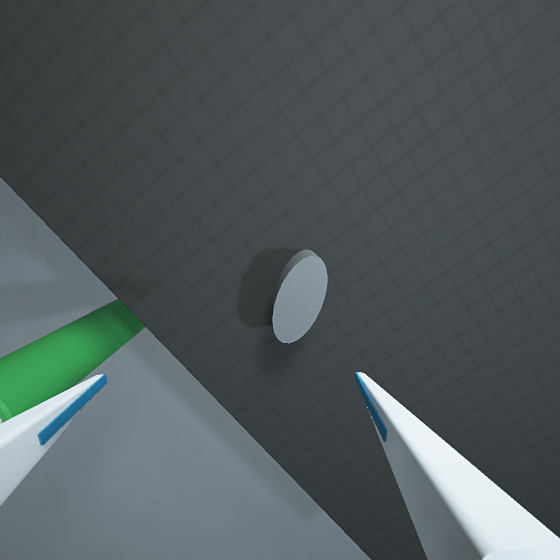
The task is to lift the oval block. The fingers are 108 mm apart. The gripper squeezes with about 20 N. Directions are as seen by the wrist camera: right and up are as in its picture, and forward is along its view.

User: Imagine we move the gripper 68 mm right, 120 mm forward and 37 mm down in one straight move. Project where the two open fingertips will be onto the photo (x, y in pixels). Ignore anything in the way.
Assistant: (272, 366) and (389, 365)

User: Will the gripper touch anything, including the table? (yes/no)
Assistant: no

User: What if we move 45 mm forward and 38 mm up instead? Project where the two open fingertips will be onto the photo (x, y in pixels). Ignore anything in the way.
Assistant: (157, 287) and (332, 286)

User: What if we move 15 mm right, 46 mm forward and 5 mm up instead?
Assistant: (183, 340) and (357, 339)

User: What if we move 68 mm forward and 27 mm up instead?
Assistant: (173, 302) and (326, 301)

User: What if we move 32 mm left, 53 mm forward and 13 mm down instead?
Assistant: (114, 366) and (281, 365)

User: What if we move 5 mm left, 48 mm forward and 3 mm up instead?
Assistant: (151, 343) and (323, 342)

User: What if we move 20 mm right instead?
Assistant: (153, 378) and (400, 376)

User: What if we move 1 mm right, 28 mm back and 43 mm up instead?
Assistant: (48, 277) and (381, 276)
